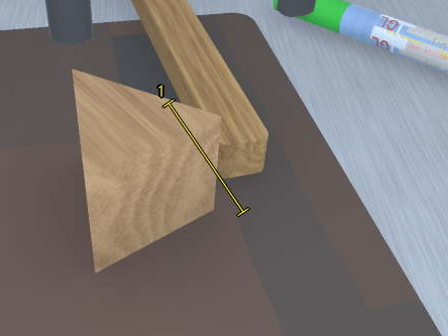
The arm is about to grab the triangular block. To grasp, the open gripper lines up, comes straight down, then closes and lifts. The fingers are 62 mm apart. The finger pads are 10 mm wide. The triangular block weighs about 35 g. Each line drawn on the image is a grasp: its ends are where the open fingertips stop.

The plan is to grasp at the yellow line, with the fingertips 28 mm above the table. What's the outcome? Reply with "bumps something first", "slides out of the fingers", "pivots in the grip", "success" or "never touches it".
slides out of the fingers
